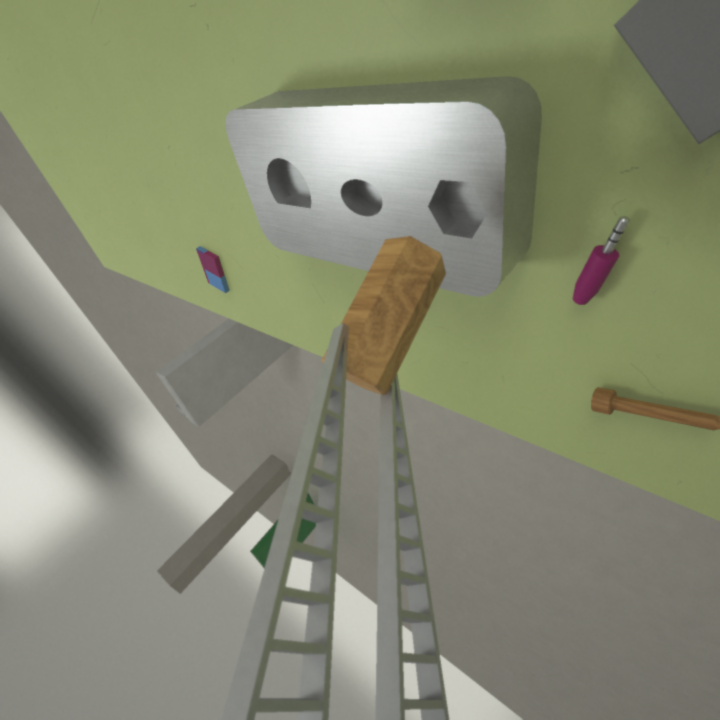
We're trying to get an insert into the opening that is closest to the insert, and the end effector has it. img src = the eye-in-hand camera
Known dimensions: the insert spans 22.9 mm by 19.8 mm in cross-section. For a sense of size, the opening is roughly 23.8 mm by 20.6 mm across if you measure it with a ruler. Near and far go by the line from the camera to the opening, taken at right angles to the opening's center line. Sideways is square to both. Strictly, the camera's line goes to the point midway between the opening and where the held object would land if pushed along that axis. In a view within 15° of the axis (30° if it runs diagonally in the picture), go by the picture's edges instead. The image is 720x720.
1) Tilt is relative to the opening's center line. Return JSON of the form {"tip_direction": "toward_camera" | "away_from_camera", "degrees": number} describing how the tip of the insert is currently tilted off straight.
{"tip_direction": "toward_camera", "degrees": 18.4}

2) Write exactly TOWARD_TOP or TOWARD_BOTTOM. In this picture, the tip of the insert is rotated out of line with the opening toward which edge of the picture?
TOWARD_TOP

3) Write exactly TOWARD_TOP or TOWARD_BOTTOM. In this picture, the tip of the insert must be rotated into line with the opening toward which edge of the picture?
TOWARD_BOTTOM

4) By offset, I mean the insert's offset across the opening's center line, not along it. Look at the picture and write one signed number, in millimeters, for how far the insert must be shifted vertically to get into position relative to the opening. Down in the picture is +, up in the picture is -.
-2.5 mm

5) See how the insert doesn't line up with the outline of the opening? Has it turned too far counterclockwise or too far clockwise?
counterclockwise

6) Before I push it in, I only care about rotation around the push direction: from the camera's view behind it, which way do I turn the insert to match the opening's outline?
Clockwise

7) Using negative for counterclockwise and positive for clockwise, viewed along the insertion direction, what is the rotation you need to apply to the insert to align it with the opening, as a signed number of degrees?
+20.4°
